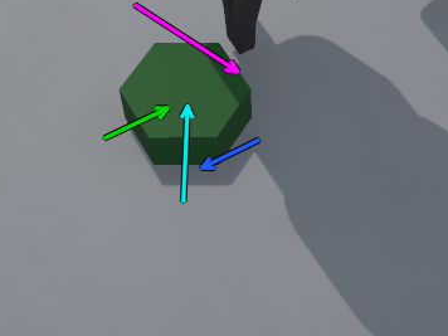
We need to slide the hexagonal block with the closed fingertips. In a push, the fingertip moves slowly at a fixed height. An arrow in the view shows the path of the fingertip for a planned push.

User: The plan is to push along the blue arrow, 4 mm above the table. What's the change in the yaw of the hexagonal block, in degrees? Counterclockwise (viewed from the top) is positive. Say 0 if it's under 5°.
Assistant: -22
